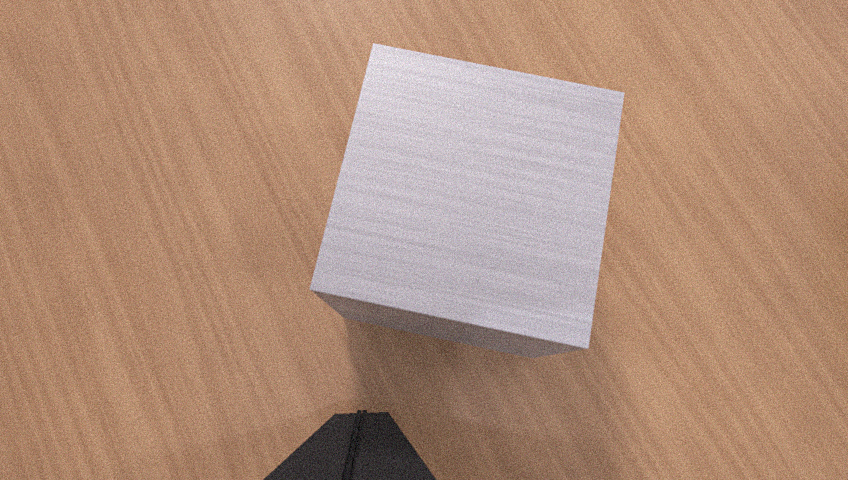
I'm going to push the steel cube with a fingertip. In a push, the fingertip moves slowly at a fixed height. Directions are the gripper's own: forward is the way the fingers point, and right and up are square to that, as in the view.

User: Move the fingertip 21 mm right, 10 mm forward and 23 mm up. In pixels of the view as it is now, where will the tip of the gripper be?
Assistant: [470, 294]

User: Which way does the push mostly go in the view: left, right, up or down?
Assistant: up

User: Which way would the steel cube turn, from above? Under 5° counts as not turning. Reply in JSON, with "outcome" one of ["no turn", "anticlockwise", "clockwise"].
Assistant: {"outcome": "anticlockwise"}

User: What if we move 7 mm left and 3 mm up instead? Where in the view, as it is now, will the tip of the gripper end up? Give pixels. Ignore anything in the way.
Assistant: [322, 422]

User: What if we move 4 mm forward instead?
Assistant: [365, 422]
